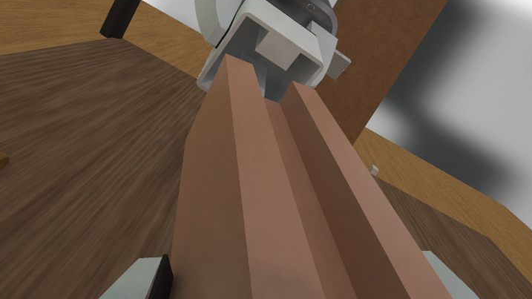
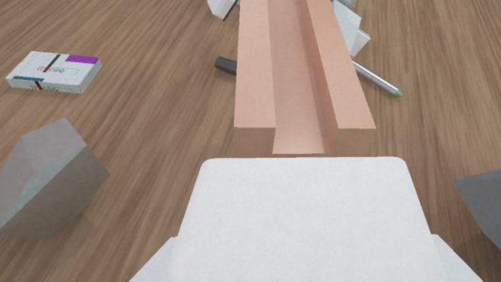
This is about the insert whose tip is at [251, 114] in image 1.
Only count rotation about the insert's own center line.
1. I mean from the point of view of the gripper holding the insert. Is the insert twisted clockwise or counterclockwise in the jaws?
clockwise

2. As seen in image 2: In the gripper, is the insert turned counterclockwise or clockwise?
counterclockwise

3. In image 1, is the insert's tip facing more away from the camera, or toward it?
away

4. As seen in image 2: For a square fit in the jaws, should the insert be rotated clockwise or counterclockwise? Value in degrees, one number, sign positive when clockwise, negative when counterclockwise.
28
